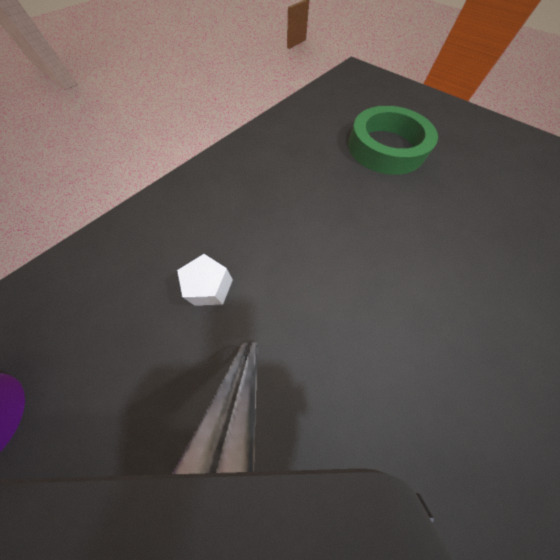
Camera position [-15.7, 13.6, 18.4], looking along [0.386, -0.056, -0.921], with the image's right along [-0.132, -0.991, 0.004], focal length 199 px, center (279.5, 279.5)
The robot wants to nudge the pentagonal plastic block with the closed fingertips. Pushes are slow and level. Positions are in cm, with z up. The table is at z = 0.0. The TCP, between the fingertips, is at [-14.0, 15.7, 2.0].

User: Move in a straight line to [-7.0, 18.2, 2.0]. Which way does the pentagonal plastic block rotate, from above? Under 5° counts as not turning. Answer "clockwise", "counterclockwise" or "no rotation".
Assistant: counterclockwise

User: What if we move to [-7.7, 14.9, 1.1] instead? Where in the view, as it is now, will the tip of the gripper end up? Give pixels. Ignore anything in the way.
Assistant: [254, 275]
